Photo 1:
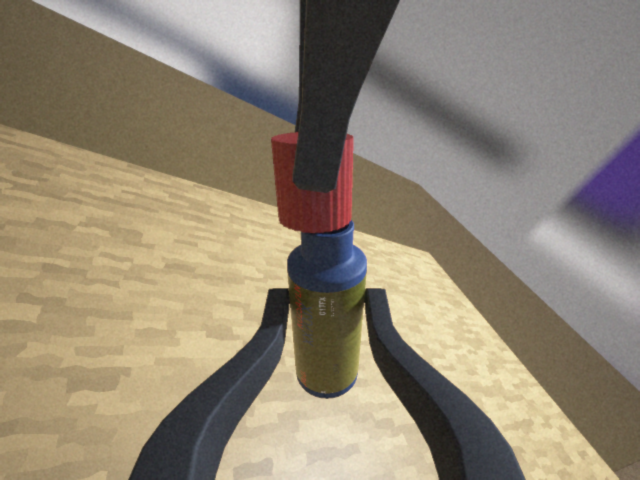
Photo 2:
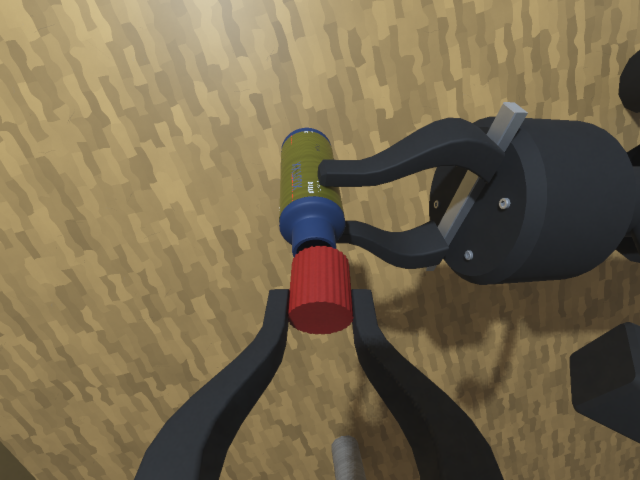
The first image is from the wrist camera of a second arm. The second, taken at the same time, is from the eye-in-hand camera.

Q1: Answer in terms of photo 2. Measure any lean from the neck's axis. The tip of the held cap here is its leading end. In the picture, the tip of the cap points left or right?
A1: right

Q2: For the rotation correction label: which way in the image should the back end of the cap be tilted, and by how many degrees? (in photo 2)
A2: Right, 4.2°

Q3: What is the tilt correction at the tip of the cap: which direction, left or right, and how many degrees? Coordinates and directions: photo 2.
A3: Left, 4.2°

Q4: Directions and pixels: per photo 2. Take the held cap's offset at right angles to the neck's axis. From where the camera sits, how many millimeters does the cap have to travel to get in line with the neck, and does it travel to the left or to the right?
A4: 1.9 mm, to the left

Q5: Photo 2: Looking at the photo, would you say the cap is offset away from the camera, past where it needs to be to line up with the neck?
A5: Yes

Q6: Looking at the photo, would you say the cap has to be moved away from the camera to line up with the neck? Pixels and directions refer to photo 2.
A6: No

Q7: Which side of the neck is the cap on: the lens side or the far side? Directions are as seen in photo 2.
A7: the far side
